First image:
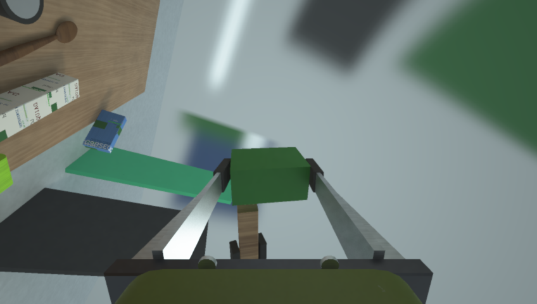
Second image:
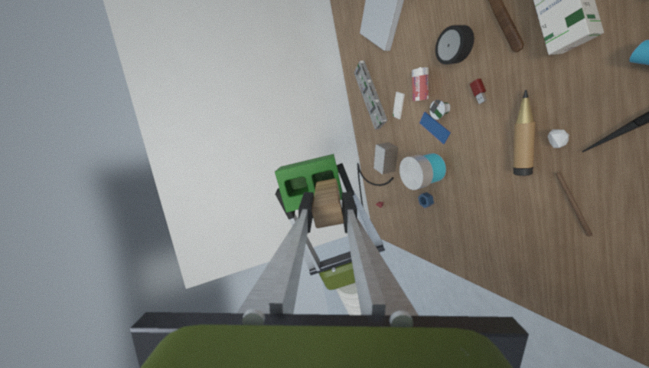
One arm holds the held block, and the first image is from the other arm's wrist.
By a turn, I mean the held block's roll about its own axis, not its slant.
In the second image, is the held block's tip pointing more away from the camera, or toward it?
away
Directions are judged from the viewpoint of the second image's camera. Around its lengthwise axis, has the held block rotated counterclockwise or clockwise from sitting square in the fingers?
counterclockwise
